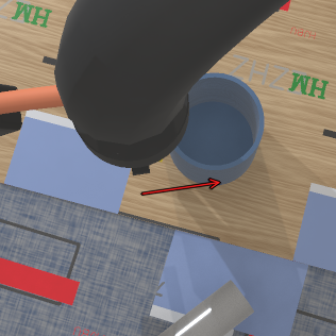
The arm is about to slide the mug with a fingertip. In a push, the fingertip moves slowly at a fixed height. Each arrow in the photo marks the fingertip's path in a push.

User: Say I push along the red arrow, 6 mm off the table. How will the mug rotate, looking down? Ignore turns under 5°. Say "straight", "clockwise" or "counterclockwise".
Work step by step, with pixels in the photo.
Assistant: The push goes from [142, 193] to [218, 182].
In the photo, it goes mostly right.
The center of mass is at [207, 128]. Projected to the push's height, it's at [207, 135].
The push's line passes below the center of mass.
Pushing right, below the center of mass, turns it counterclockwise.
Answer: counterclockwise
